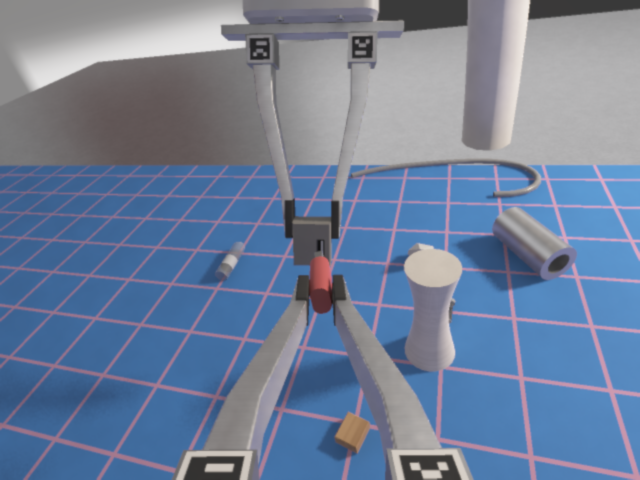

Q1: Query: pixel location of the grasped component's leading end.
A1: (320, 260)
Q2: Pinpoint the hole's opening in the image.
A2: (320, 248)
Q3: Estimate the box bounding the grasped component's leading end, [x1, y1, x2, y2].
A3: [314, 250, 326, 271]
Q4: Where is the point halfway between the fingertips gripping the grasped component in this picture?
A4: (320, 287)
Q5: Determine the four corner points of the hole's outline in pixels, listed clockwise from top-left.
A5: (316, 239), (324, 239), (324, 257), (316, 257)
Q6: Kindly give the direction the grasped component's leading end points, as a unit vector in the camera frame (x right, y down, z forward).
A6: [0.00, -0.31, 0.95]
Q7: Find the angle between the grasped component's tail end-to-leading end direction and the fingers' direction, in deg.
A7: 0
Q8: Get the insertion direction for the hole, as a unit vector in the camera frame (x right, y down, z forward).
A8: [0.07, -0.31, 0.95]
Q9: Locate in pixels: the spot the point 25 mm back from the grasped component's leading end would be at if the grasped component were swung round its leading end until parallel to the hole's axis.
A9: (317, 278)
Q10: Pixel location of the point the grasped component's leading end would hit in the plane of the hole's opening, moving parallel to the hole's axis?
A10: (323, 244)
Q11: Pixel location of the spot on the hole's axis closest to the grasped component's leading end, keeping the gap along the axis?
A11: (317, 265)
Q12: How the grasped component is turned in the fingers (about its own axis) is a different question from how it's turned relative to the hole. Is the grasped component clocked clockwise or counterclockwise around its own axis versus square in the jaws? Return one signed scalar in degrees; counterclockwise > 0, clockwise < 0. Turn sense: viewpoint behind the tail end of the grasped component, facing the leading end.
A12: 12
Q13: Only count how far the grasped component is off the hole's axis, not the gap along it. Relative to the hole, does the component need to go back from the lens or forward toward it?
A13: Back from the lens, 3.3 mm.
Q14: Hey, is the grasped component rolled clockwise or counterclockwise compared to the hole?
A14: counterclockwise
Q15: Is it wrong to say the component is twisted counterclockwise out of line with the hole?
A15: No
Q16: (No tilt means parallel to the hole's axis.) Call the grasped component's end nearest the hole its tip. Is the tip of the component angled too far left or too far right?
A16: Too far left
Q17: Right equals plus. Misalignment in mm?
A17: 1.5 mm
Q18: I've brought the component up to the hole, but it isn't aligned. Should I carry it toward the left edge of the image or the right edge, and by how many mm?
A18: The left edge, 1.5 mm
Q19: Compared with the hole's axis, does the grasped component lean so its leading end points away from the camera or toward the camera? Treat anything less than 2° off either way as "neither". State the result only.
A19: neither
